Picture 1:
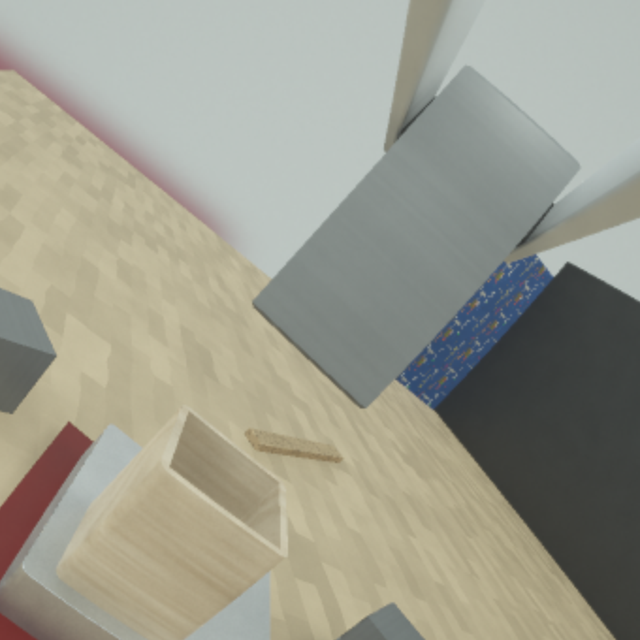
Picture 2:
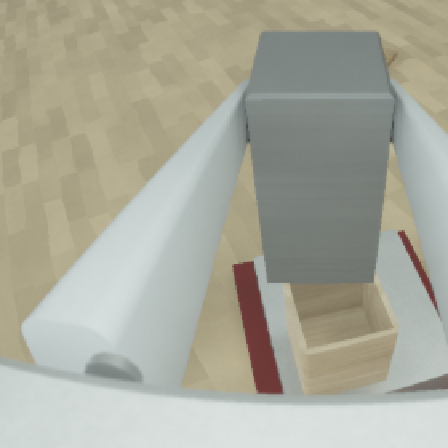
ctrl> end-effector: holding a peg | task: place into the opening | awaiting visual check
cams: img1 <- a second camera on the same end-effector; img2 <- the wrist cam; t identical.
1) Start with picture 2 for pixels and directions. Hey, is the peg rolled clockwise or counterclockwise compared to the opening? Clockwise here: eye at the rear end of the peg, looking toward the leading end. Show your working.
Across its leading end, its midline runs from (274,245) to (366,244)
Matched to the opening, that would run from (274,254) to (364,236)
So it's rolled about 15° clockwise
So: clockwise
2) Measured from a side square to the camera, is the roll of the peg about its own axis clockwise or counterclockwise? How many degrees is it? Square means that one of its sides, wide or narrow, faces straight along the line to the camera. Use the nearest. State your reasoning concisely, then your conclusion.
Across its leading end, its midline runs from (274,245) to (366,244)
Square to the camera, that would run from (274,245) to (366,244)
So it's rolled about 0°
So: 0 degrees
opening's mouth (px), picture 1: (231,476)
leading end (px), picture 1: (314,349)
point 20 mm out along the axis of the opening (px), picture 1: (281,425)
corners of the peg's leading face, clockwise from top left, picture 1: (253,307), (278,302), (364,383), (359,408)
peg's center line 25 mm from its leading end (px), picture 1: (384,274)
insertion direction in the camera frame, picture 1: [-0.66, 0.74, 0.14]
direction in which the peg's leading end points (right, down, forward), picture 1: [-0.66, 0.74, 0.14]
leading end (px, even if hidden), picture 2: (320,245)
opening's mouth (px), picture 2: (339,303)
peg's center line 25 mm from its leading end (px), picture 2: (320,194)
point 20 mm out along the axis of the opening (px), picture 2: (340,275)
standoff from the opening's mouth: 40.6 mm
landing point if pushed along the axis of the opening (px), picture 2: (320,307)
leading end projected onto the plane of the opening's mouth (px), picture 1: (209,458)
